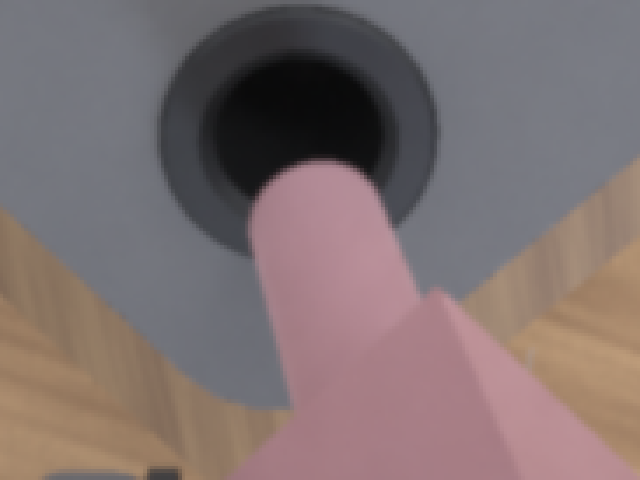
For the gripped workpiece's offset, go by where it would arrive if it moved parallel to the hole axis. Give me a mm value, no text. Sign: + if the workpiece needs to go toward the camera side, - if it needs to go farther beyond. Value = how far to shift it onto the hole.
4.3

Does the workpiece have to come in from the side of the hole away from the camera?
Yes

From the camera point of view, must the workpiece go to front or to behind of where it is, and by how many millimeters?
To front, 4.3 mm

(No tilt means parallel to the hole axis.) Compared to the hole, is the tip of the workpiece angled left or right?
Left.

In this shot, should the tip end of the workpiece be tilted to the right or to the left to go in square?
It should be tilted to the right.

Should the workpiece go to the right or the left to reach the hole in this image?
The left
